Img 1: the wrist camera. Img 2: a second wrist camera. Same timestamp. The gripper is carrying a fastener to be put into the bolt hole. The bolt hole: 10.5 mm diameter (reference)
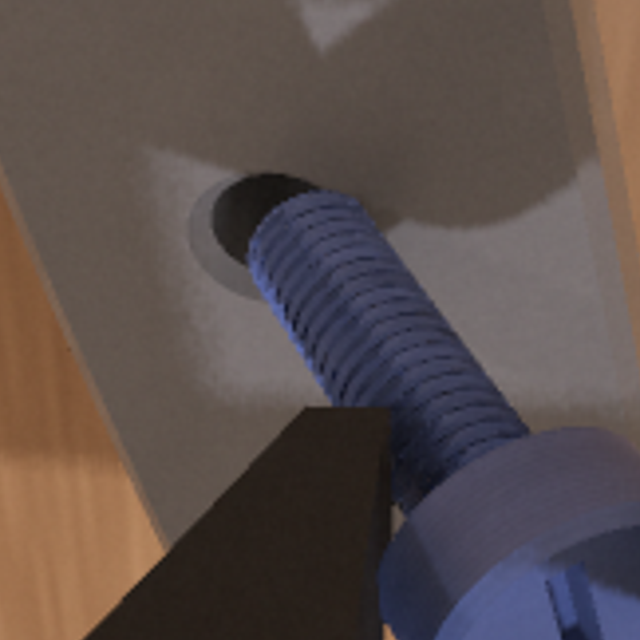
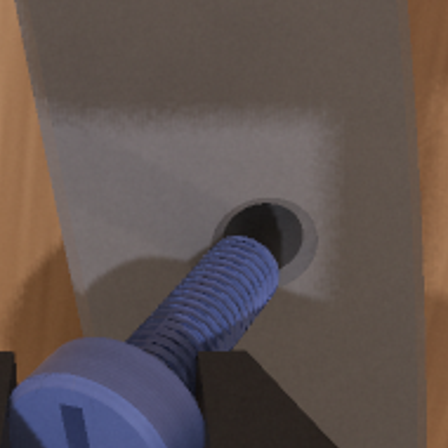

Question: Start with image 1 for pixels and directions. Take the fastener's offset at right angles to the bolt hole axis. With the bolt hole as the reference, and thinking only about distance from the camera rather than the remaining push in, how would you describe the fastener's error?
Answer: Closer to the camera than the target

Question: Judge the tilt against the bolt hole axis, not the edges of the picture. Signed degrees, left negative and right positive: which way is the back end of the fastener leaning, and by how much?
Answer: +28°

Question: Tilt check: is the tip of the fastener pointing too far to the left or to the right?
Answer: left

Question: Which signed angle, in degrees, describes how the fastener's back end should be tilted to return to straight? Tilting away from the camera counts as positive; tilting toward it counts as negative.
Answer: +7°

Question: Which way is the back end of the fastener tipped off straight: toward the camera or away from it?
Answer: The back end is tipped toward the camera.

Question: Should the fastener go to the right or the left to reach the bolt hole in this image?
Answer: The left
